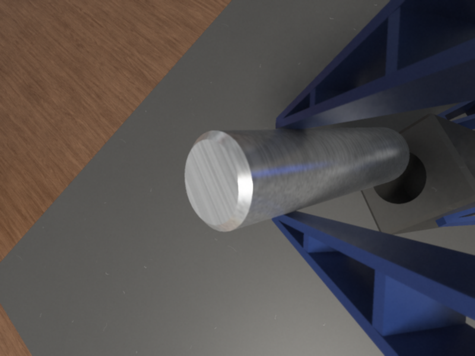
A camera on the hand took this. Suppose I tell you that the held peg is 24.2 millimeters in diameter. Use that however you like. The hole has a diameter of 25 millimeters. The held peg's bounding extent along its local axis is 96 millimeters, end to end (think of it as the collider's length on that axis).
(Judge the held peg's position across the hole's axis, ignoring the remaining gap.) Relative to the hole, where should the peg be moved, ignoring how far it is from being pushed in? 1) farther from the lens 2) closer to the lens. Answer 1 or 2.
2
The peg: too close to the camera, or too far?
Too far
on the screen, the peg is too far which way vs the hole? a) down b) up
b
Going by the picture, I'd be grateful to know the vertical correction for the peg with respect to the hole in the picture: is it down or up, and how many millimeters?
Down, 9 mm
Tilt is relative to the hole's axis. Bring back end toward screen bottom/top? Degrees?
Toward screen top, 8°
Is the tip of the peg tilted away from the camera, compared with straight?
Yes
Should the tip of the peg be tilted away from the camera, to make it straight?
No
